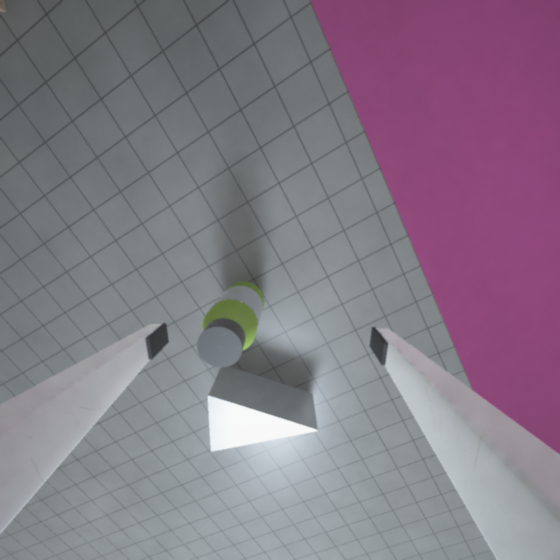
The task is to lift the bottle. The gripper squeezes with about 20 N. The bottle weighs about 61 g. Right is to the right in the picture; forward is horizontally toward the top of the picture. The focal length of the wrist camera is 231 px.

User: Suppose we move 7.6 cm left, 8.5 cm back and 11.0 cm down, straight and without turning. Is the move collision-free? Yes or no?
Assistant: No

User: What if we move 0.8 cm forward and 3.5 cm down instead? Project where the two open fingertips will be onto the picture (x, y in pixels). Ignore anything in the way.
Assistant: (192, 297) and (353, 300)

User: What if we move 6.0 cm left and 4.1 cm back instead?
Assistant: (78, 393) and (259, 398)

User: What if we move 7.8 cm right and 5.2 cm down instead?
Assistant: (304, 301) and (452, 303)

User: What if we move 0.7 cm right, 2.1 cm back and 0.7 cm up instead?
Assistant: (178, 373) and (383, 379)
